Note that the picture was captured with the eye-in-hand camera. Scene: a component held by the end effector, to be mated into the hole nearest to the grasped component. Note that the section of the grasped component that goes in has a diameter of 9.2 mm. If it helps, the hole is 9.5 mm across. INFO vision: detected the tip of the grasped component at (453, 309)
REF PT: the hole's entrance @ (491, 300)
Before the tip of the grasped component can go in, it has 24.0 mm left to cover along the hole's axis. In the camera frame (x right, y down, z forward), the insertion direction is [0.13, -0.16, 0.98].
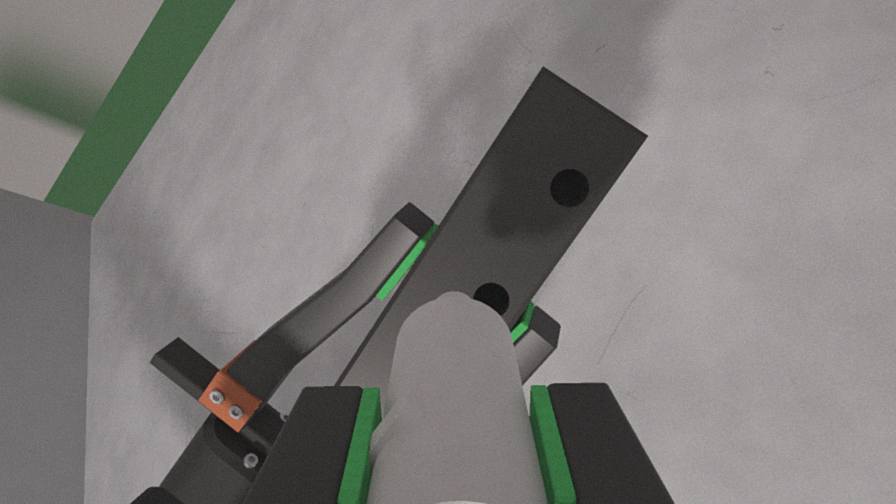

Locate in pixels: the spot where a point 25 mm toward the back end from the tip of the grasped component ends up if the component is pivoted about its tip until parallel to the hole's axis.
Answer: (437, 344)
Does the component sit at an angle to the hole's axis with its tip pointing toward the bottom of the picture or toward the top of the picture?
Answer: Up
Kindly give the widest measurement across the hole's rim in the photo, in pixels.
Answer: 37
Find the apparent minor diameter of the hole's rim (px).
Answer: 35
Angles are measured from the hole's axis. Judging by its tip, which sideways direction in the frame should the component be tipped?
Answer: Right
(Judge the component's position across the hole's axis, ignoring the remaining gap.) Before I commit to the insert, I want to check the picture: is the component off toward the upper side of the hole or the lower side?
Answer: It's off toward the upper side in the picture.
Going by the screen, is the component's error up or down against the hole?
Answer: The error is up on the screen.
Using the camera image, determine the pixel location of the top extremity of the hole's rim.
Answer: (491, 282)
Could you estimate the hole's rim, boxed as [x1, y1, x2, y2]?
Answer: [472, 282, 509, 318]
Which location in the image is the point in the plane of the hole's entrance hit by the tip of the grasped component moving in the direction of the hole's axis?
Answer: (464, 286)
